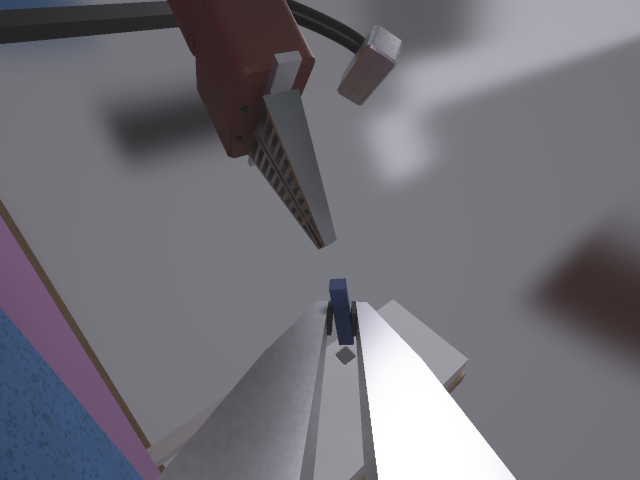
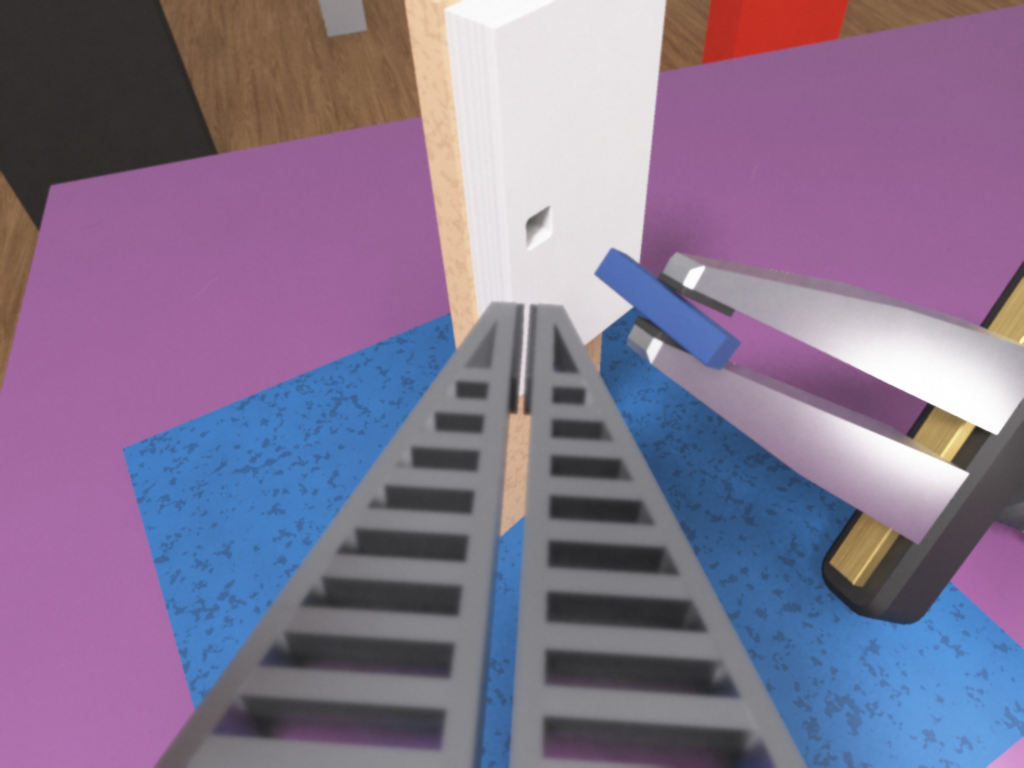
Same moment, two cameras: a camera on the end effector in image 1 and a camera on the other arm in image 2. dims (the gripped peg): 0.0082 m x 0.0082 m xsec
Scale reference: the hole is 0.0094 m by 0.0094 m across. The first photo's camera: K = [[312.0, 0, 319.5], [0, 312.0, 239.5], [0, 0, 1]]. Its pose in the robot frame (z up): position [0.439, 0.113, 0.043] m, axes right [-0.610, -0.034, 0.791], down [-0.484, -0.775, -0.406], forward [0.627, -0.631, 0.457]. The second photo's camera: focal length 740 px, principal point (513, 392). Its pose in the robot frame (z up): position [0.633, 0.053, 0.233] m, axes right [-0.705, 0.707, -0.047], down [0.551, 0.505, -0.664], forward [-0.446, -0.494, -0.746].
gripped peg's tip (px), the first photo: (346, 339)
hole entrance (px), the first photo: (345, 355)
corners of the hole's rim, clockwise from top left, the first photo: (334, 354), (345, 345), (356, 356), (344, 365)
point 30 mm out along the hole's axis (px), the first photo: (346, 325)
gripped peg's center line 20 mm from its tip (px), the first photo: (342, 313)
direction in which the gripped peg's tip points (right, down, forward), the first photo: [0.15, 0.84, 0.52]
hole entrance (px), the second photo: (539, 228)
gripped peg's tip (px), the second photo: (610, 264)
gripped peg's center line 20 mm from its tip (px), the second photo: (664, 306)
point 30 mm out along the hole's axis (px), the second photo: (626, 275)
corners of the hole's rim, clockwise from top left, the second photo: (526, 221), (551, 205), (551, 234), (527, 250)
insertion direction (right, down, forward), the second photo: [-0.71, -0.50, 0.49]
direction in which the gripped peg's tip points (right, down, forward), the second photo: [-0.57, -0.61, 0.55]
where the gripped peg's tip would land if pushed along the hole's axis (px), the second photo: (546, 229)
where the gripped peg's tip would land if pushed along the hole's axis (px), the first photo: (345, 360)

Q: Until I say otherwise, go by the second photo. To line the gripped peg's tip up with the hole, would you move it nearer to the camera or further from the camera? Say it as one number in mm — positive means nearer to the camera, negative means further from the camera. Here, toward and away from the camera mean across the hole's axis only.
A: +3.4

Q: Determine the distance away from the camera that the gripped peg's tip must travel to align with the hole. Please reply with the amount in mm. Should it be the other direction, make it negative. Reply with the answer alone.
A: -3.4

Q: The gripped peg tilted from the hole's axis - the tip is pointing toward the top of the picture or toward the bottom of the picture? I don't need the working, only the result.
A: up

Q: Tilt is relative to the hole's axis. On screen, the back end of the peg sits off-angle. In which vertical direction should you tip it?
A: Up

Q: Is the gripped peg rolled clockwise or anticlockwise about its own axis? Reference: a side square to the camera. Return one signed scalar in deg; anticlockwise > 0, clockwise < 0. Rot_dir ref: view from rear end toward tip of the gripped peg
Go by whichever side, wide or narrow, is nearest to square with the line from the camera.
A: +8.7

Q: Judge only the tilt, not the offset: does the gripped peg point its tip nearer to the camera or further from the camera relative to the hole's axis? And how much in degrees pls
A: 6.7° further

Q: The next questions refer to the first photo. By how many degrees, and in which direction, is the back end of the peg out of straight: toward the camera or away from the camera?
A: 7.0°, away from the camera

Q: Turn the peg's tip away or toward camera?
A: away
